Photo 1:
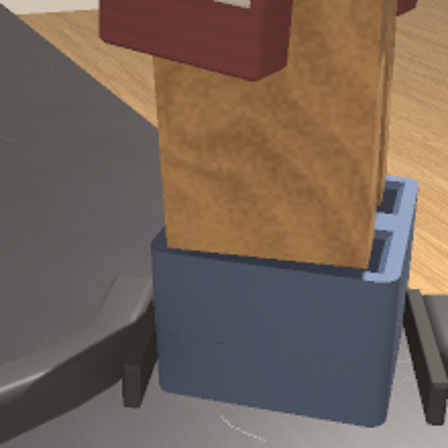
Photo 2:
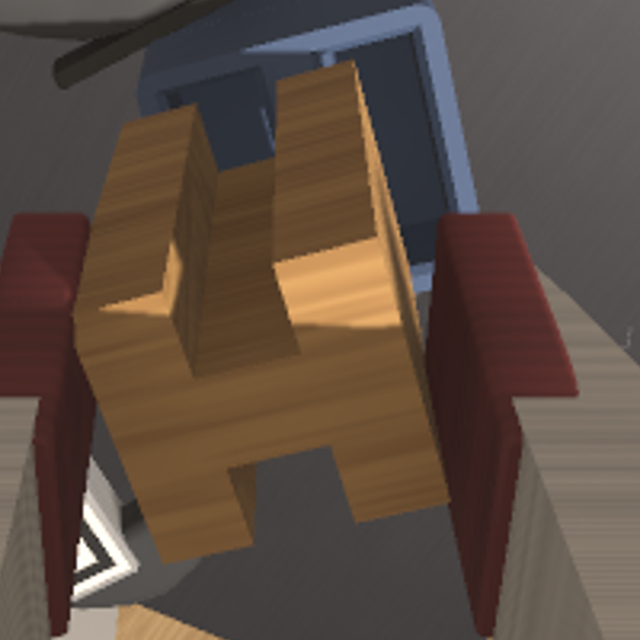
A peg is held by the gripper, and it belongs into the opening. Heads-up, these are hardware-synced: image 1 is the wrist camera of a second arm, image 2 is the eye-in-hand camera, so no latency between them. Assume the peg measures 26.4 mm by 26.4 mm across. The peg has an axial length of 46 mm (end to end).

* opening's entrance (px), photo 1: (295, 210)
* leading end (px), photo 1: (285, 211)
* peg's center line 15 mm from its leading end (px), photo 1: (285, 112)
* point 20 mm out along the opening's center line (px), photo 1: (299, 82)
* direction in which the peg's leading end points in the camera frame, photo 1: [0.00, 0.89, 0.45]
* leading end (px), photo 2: (269, 198)
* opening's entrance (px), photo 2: (317, 180)
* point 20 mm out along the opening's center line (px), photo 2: (326, 257)
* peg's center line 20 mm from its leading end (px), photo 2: (267, 276)
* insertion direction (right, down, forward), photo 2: [0.02, -0.48, 0.88]
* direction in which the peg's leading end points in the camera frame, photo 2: [0.05, -0.47, 0.88]
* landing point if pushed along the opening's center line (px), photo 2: (269, 189)
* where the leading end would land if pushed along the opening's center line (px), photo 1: (285, 227)

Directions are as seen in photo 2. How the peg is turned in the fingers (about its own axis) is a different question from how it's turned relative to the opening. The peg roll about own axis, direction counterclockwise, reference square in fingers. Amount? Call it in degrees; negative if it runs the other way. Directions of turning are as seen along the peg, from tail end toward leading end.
+17

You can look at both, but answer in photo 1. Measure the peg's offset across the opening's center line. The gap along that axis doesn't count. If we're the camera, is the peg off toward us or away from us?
toward us

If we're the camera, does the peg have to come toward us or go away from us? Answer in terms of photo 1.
away from us
